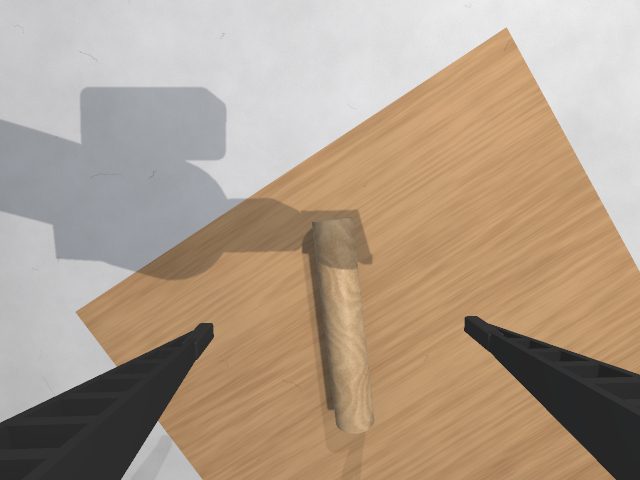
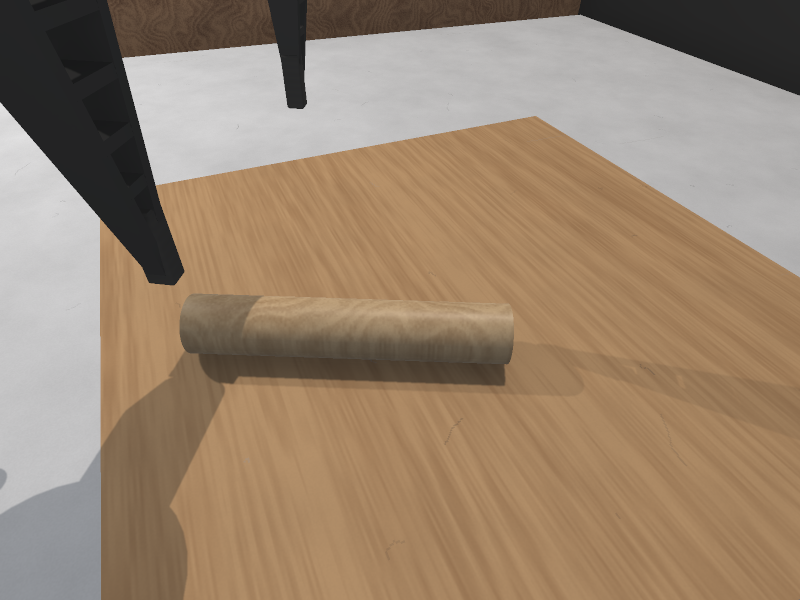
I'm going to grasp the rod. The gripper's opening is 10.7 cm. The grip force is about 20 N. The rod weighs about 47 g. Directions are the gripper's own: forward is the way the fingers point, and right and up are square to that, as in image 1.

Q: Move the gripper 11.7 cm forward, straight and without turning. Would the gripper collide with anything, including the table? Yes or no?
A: Yes

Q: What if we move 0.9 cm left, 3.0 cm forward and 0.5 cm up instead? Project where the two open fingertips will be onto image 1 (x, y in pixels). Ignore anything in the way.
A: (212, 298) and (419, 293)

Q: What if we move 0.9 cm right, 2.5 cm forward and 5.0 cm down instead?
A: (251, 405) and (457, 398)

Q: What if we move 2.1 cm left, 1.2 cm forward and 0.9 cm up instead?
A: (174, 302) and (407, 296)

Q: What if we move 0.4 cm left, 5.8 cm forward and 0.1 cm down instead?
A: (236, 295) and (414, 291)
